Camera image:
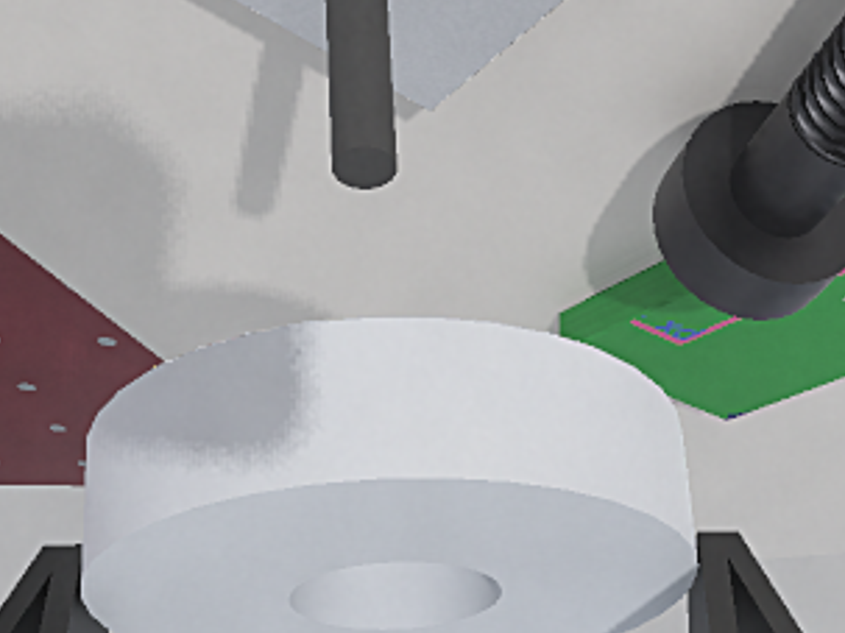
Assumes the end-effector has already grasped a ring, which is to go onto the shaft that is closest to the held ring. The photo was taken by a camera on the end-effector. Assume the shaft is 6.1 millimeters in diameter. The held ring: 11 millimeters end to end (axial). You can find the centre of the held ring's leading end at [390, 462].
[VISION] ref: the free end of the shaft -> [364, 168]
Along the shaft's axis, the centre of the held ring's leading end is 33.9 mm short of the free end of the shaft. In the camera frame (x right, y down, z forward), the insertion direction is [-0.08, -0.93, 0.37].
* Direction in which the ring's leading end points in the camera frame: [-0.07, -0.94, 0.33]
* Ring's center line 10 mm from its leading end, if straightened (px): [396, 579]
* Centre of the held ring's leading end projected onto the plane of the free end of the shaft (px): [372, 120]
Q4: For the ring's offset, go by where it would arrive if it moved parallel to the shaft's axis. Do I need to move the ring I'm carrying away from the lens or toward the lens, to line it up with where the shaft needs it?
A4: I need to move it away from the lens.
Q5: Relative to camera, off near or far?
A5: Near
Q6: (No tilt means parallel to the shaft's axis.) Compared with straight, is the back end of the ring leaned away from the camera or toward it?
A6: Away from the camera
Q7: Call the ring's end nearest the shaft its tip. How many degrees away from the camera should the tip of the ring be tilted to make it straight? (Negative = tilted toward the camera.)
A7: 2°
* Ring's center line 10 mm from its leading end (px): [395, 581]
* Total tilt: 2 degrees
